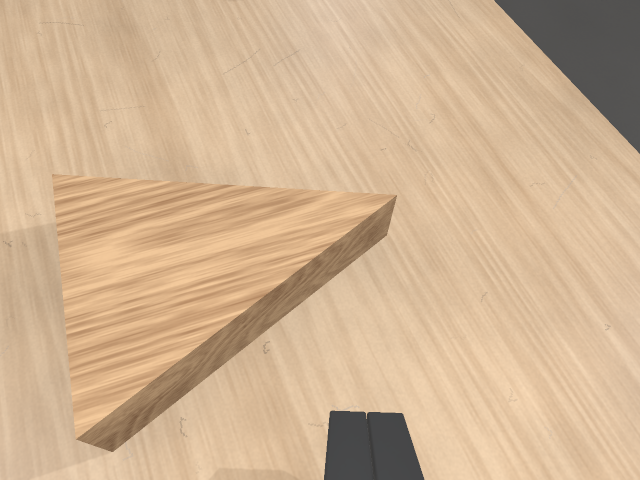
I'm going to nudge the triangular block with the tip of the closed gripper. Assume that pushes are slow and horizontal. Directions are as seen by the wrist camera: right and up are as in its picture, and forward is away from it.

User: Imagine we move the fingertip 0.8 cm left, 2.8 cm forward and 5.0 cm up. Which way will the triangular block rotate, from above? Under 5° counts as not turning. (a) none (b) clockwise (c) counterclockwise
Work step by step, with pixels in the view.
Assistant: The push goes from [363, 456] to [324, 220].
In the view, it goes mostly up.
The center of mass is at [191, 273]. Projected to the push's height, it's at [188, 266].
The push's line passes right of the center of mass.
Pushing up, right of the center of mass, turns it counterclockwise.
Answer: c

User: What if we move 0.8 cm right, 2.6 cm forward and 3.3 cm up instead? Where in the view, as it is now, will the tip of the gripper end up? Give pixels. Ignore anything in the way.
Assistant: [387, 286]
